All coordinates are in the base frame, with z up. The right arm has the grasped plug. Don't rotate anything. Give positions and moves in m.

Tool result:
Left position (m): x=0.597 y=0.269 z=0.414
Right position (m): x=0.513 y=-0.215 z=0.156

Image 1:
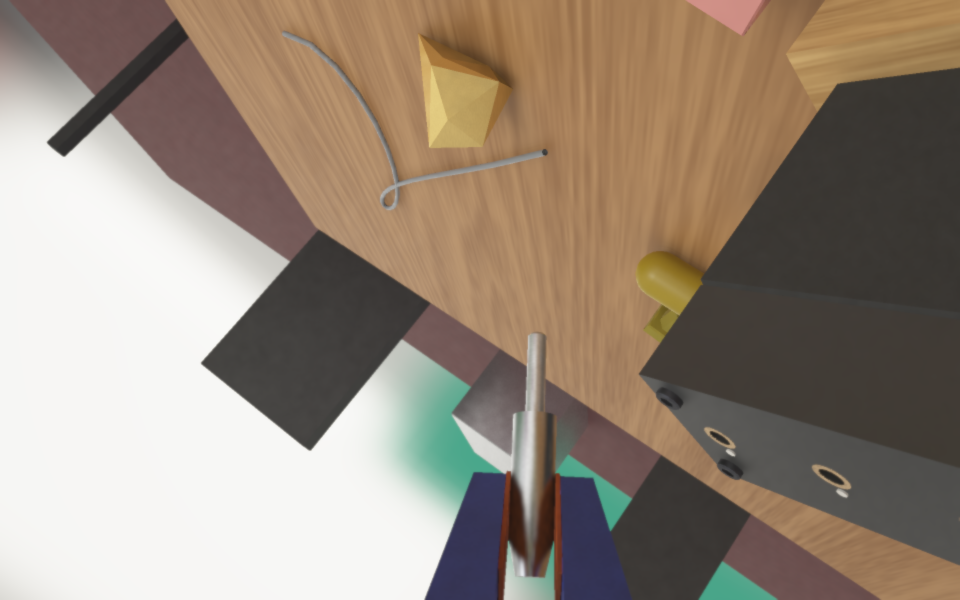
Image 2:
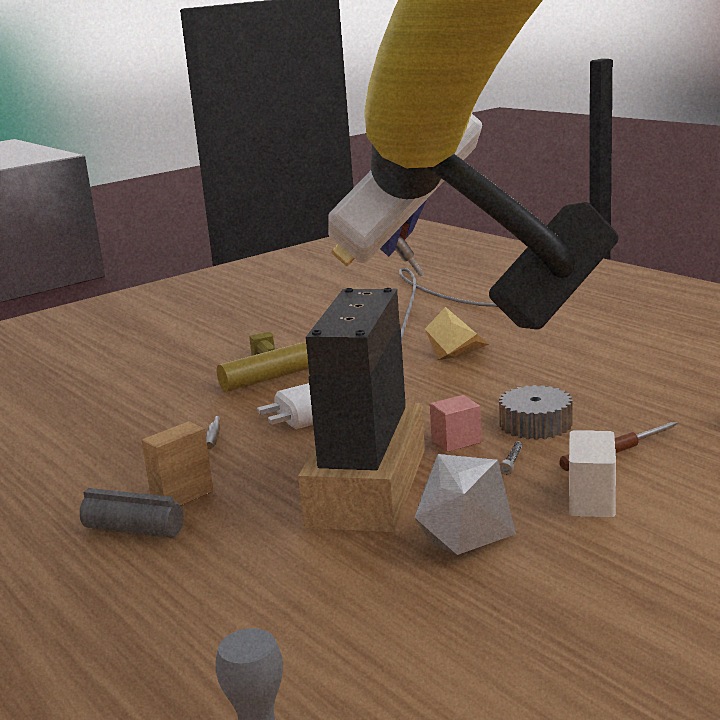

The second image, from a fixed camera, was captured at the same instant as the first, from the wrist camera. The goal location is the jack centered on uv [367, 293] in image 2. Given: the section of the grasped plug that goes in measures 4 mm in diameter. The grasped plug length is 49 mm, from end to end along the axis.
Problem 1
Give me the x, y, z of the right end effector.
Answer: x=0.513 y=-0.215 z=0.156
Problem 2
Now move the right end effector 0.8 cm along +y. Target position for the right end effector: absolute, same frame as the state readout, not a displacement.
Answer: x=0.513 y=-0.207 z=0.156
